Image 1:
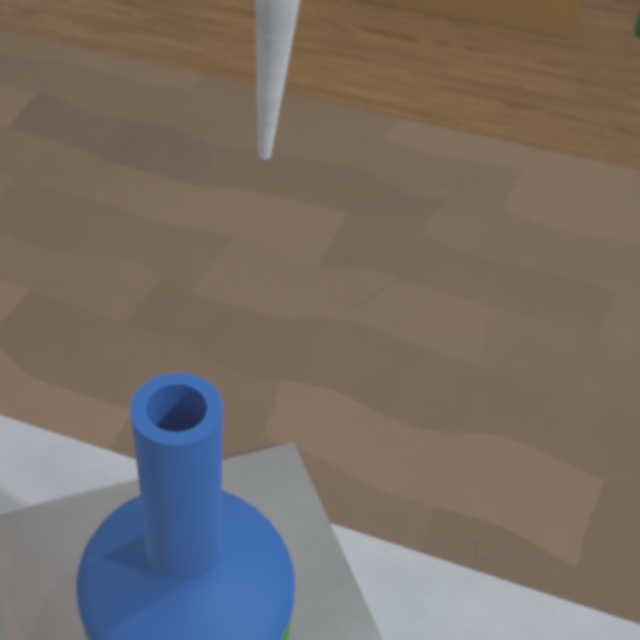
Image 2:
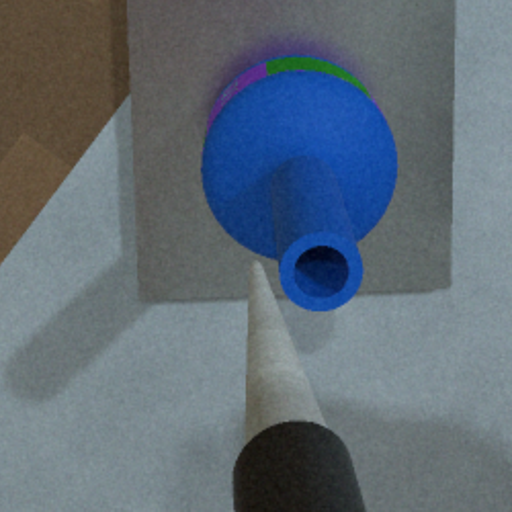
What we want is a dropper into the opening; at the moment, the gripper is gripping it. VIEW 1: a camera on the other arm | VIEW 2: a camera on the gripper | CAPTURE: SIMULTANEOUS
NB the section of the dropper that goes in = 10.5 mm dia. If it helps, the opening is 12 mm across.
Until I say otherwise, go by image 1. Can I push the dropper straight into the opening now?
Not yet. Swing the dropper's tail end 3° to the far side, pivoting on its leading end. Move the dropper 0.016 m left and 0.020 m to the near side. Then guide it straight in.
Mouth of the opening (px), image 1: [176, 407]
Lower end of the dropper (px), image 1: [264, 155]
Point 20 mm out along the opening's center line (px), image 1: [172, 336]
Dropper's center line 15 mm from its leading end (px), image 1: [271, 74]
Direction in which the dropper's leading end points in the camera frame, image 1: [0.00, 0.59, 0.80]
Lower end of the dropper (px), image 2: [255, 267]
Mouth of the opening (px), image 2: [321, 272]
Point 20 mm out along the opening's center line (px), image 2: [330, 315]
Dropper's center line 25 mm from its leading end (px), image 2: [268, 341]
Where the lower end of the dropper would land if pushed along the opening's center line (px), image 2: [252, 180]
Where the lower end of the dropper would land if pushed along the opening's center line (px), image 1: [254, 333]
